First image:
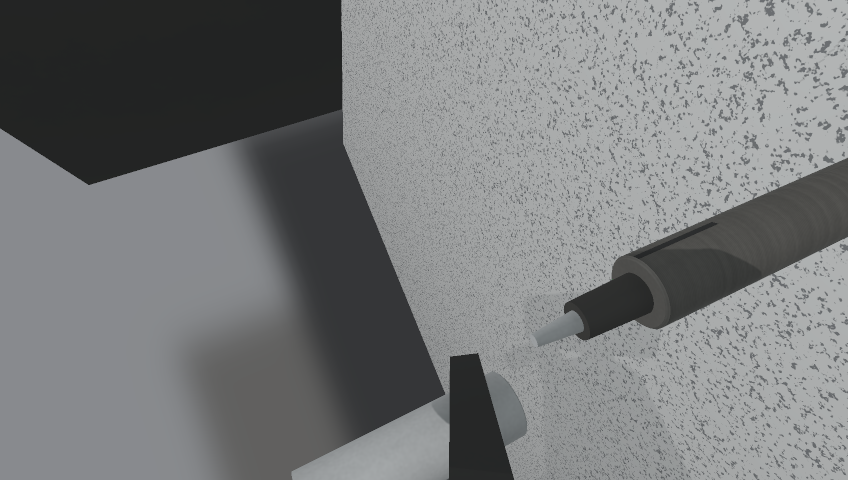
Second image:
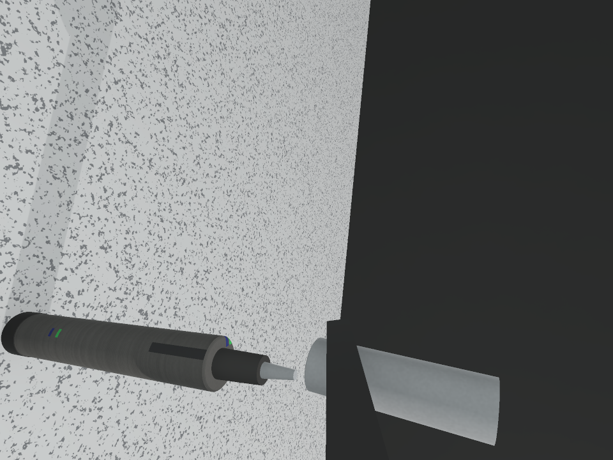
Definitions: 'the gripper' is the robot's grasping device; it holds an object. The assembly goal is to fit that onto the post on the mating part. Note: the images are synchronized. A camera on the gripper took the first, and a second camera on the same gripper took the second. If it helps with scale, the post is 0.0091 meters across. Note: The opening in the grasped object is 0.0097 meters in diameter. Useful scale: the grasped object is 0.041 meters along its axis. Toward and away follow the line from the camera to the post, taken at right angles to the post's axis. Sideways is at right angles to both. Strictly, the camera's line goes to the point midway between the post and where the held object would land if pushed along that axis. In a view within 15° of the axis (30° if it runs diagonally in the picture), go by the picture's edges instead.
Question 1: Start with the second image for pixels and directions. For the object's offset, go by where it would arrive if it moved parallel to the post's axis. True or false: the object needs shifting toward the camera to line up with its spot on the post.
False

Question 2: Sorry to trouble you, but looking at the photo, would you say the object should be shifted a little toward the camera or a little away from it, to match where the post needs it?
away

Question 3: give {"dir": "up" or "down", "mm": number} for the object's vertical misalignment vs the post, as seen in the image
{"dir": "up", "mm": 3}

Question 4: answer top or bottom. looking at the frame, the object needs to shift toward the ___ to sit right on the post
bottom

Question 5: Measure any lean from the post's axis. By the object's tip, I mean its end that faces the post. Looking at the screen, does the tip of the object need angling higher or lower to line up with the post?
Lower

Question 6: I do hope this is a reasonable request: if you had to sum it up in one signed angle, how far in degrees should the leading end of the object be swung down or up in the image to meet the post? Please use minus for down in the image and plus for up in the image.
-6°

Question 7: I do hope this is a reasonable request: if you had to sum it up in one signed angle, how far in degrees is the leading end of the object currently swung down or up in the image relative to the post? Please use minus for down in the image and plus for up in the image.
+6°
